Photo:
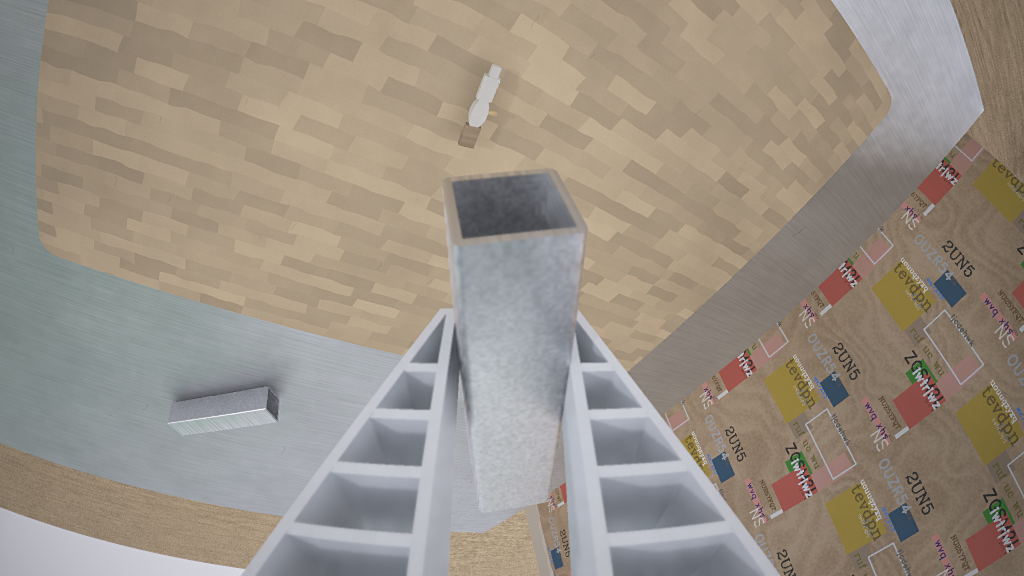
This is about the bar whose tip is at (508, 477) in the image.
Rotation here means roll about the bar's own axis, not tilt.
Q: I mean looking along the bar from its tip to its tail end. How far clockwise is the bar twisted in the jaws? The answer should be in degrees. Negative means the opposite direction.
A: +11

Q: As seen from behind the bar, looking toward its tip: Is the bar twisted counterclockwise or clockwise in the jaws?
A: counterclockwise

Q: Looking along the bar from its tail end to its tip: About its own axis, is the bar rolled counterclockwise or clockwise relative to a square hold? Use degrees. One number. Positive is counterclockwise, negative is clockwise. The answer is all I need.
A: +11
